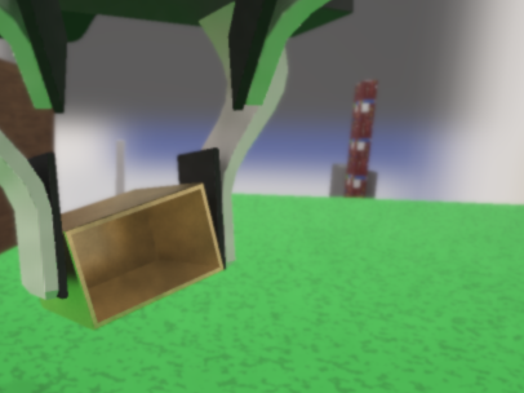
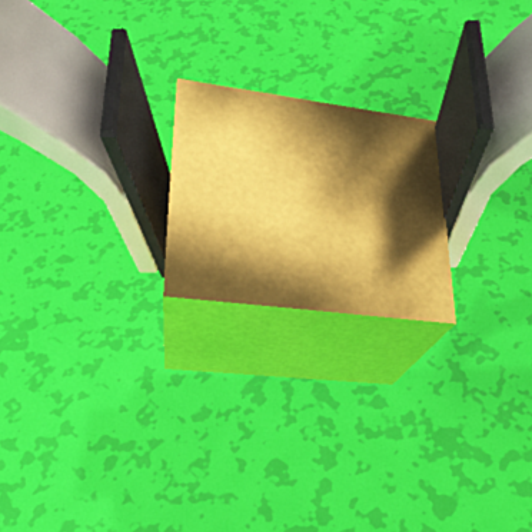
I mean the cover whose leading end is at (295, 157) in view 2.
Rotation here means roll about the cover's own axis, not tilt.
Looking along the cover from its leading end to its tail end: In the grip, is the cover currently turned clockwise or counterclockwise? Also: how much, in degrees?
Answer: 12 degrees counterclockwise
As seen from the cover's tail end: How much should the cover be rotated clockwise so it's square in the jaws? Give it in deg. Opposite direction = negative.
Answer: -12
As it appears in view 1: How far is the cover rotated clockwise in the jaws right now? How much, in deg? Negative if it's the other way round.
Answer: -12
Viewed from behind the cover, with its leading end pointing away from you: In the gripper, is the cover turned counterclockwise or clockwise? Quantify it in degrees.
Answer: 12 degrees clockwise
